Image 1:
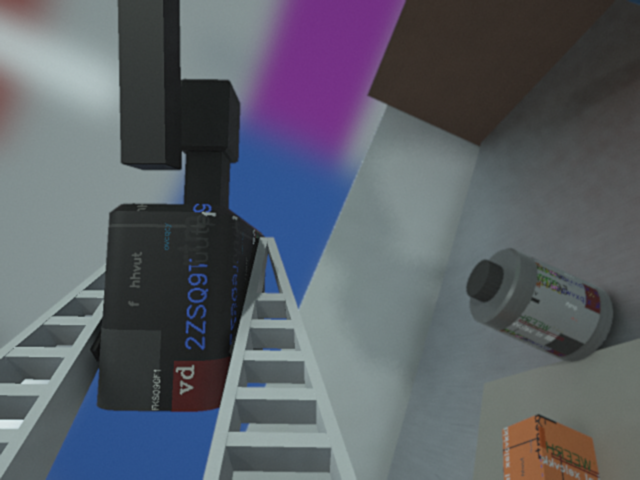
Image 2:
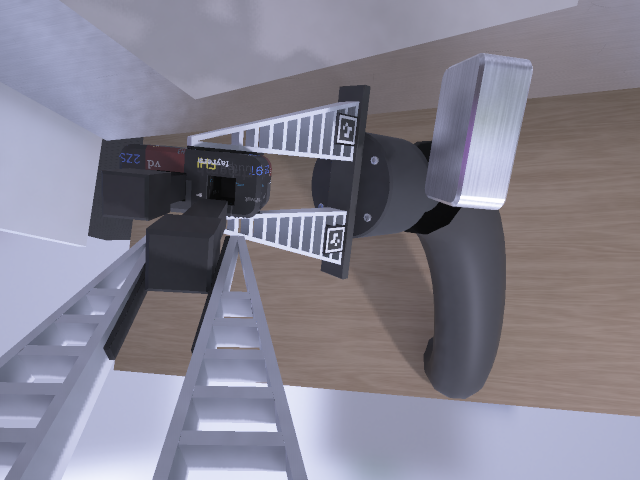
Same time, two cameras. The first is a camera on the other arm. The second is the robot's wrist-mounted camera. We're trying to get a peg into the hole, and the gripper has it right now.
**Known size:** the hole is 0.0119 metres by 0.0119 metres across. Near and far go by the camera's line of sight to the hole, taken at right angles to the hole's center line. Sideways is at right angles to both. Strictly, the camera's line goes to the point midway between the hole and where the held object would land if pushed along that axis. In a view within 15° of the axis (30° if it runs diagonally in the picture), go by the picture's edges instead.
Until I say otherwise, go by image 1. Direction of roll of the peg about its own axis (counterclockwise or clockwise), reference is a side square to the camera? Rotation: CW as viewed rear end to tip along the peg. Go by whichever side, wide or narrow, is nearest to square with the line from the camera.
clockwise

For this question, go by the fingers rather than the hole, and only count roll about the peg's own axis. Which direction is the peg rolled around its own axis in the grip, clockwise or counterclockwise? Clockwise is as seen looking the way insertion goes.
clockwise

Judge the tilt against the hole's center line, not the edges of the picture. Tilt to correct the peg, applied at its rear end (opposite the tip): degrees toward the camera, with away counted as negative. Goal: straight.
-7°

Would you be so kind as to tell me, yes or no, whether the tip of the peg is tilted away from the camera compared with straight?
Yes

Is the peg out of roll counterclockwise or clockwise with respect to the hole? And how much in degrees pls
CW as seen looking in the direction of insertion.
1 degree clockwise

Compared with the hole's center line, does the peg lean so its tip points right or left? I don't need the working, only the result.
right

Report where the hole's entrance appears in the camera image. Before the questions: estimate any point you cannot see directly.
[181, 214]

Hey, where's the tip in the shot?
[153, 167]

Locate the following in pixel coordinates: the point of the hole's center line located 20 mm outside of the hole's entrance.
[185, 136]

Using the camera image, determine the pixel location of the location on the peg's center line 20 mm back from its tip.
[151, 86]

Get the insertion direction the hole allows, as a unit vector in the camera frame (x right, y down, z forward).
[-0.02, 1.00, -0.09]

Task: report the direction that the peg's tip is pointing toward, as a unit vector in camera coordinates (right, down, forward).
[0.00, 1.00, 0.04]

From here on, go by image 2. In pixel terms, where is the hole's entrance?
[220, 190]

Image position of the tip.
[213, 212]

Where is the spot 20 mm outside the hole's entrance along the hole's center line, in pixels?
[208, 195]

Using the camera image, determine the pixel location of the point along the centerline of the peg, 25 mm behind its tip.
[204, 224]

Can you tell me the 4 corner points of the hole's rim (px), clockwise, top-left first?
[207, 175], [235, 178], [234, 205], [206, 203]

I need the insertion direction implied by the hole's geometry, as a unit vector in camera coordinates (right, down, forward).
[-0.02, -0.21, 0.98]

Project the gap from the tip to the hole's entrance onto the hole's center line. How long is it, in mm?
11.8 mm

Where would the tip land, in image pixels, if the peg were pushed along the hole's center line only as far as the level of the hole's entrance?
[220, 208]

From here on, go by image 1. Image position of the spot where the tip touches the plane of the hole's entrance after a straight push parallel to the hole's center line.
[150, 214]
